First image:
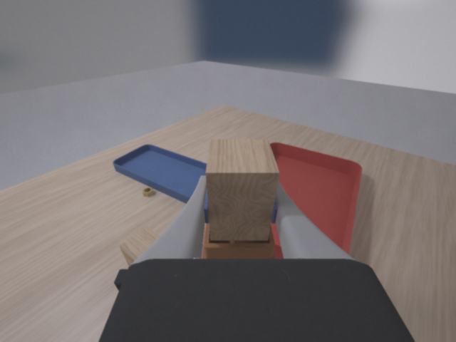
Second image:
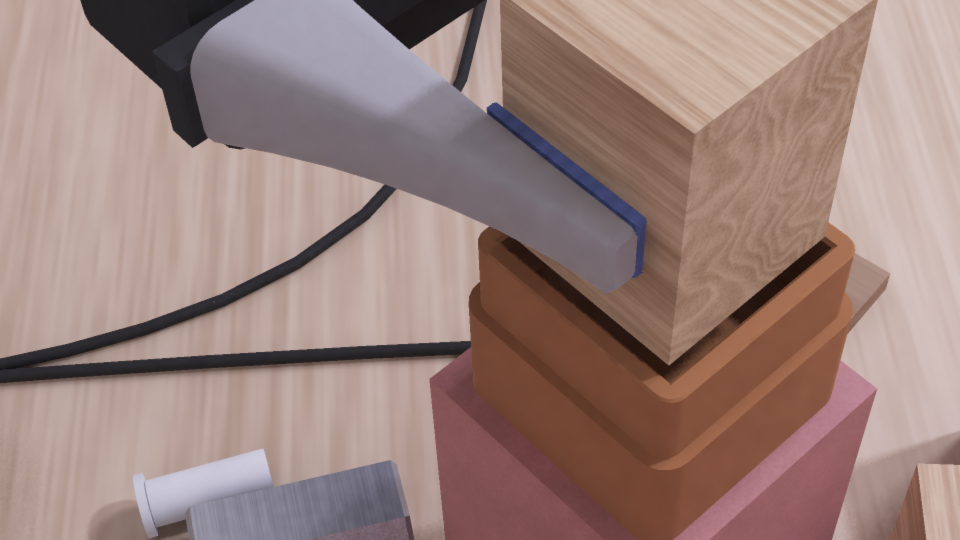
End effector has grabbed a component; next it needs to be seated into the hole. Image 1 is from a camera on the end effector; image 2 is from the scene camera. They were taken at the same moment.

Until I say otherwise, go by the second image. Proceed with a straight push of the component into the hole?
Yes. It's lined up and straight, so guide it straight in.
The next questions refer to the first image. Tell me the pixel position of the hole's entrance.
[238, 219]
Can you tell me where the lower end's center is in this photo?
[238, 218]
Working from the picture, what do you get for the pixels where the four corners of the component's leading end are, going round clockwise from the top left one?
[213, 200], [260, 200], [267, 240], [210, 240]
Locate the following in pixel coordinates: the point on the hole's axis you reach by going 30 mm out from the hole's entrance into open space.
[239, 185]
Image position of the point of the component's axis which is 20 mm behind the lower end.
[238, 196]
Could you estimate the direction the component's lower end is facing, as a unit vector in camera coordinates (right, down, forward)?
[0.00, 0.82, 0.57]
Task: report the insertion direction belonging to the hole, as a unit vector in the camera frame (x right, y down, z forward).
[0.00, 0.82, 0.57]
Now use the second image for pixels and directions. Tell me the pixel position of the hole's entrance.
[665, 242]
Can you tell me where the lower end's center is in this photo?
[664, 233]
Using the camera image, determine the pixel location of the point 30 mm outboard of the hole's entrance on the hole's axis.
[678, 109]
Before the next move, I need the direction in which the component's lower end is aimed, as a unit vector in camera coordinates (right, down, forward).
[0.03, 0.61, 0.79]
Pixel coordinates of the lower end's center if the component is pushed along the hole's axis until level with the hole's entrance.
[664, 240]
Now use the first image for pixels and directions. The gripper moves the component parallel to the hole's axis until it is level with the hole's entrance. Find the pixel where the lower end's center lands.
[237, 220]
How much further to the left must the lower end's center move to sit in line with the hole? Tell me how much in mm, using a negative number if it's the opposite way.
-0.2
